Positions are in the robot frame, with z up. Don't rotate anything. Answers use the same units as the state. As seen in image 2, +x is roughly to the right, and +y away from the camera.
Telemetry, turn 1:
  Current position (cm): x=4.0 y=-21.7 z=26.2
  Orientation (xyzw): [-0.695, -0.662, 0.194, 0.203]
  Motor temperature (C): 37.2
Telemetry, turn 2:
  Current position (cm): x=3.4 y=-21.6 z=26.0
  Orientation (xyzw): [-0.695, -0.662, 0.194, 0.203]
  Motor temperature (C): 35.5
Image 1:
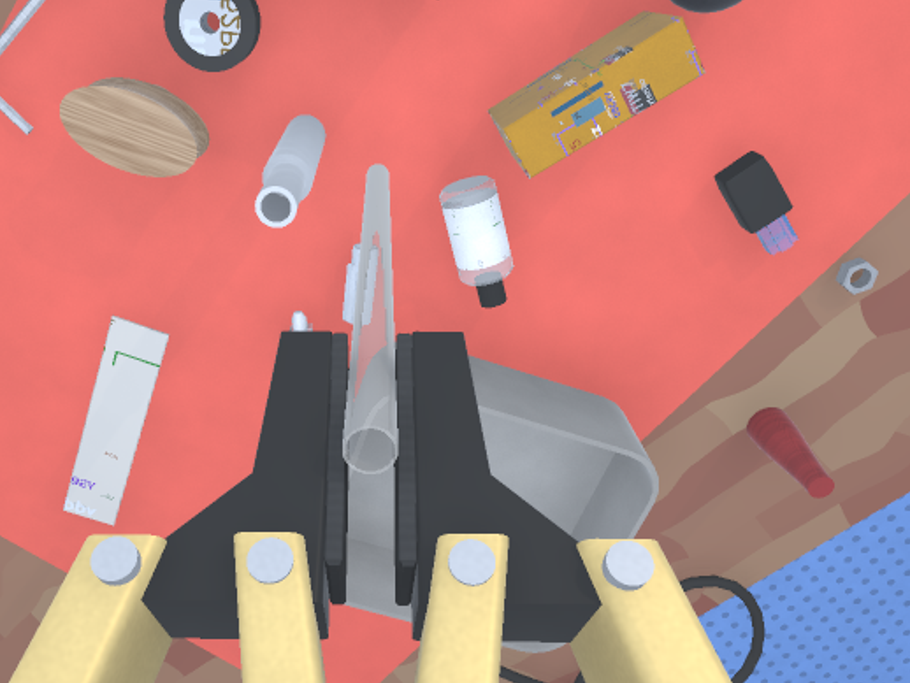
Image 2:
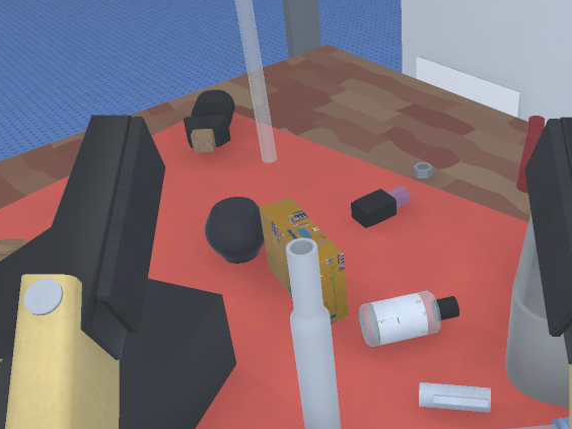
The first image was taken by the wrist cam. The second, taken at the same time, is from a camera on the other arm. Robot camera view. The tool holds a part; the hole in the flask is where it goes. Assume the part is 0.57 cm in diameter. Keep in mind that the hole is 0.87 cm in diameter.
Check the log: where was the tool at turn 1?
x=4.0 y=-21.7 z=26.2
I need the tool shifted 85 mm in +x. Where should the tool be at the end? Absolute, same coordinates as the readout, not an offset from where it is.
x=11.9 y=-21.6 z=26.0
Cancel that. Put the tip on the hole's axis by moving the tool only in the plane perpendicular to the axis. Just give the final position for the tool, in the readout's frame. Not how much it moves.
x=4.6 y=-24.5 z=26.0
